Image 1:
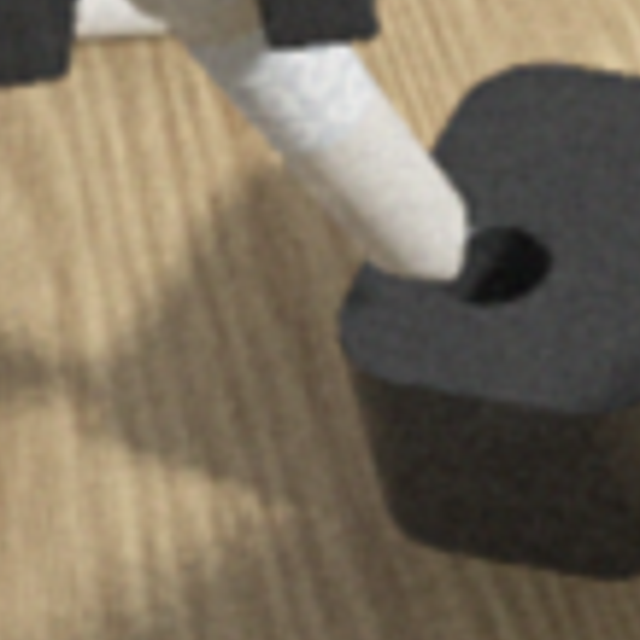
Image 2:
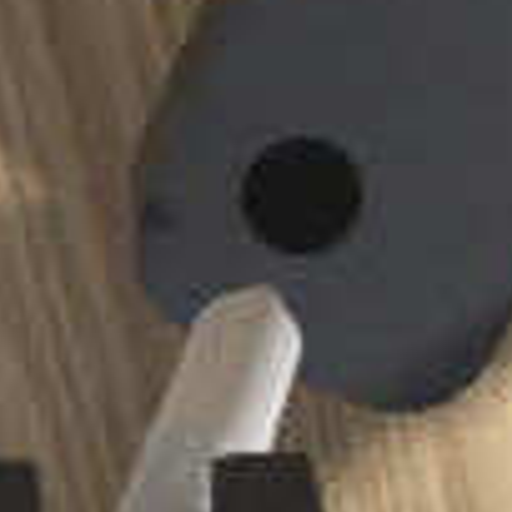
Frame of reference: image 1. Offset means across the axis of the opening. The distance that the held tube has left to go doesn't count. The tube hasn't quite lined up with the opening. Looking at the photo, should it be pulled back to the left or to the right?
It should be pulled back to the right.

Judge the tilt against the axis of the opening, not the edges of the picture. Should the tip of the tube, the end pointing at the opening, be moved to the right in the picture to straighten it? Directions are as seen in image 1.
No

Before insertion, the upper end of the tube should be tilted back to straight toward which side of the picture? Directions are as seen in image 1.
Right

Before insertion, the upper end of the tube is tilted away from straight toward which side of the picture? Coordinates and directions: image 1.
Left

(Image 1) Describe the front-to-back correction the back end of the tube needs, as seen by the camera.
Leaning away from the camera

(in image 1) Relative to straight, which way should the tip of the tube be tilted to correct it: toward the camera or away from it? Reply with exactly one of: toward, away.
toward

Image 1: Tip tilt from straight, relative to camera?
12° away from the camera.

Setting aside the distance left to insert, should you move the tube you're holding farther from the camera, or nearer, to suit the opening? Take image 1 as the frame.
Farther
